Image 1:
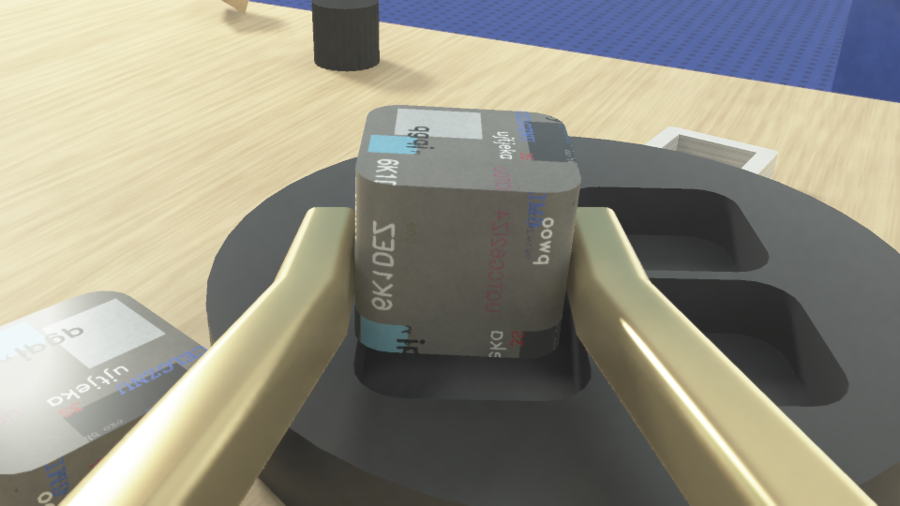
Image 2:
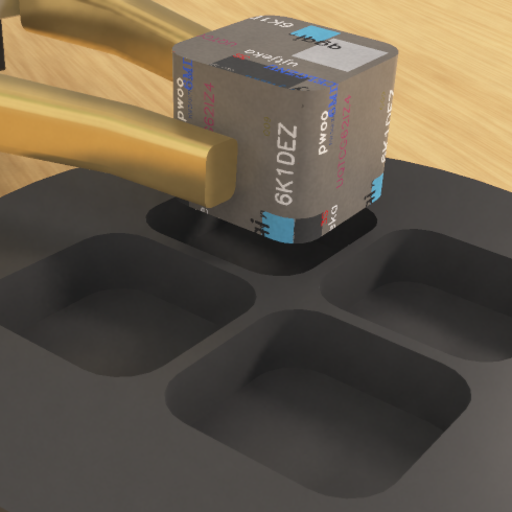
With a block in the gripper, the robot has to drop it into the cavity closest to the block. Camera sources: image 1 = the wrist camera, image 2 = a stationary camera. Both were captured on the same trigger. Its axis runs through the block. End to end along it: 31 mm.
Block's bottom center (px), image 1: (456, 299)
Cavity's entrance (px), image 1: (471, 330)
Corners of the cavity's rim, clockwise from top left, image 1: (368, 271), (569, 276), (598, 402), (348, 397)
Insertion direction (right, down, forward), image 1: [-0.03, 0.88, 0.48]
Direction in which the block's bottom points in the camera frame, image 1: [-0.06, 0.87, 0.48]
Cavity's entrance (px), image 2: (263, 217)
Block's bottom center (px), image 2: (279, 192)
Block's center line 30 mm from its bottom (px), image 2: (286, 56)
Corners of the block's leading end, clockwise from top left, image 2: (162, 195), (262, 145), (392, 189), (300, 250)
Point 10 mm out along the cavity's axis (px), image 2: (266, 175)
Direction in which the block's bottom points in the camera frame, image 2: [-0.05, 0.80, 0.60]
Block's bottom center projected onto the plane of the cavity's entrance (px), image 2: (277, 216)
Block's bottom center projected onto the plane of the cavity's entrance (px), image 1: (455, 324)

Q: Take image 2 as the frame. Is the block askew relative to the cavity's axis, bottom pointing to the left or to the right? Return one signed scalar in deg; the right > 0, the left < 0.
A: 1.0

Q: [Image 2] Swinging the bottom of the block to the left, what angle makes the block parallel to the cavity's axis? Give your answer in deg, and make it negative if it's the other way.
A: 1.0

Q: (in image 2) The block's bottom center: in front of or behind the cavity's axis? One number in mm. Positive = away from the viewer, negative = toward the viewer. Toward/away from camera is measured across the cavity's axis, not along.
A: 1.4

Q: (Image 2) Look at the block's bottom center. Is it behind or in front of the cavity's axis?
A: Behind

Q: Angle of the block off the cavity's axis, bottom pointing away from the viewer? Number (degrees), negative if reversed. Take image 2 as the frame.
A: 1.5

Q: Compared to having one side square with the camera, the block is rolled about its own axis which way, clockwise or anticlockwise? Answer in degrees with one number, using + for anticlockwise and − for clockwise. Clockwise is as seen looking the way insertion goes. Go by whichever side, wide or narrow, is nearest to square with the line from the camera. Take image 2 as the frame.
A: -34.4

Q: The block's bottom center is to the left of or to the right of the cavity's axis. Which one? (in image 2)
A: Right

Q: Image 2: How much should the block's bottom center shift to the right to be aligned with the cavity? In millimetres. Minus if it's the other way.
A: -3.2

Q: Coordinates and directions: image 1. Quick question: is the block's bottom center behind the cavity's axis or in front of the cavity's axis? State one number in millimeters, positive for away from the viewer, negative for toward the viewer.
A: 1.7

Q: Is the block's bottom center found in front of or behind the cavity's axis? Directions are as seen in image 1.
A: Behind

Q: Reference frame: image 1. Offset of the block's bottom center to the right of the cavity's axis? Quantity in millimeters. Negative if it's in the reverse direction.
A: -3.0
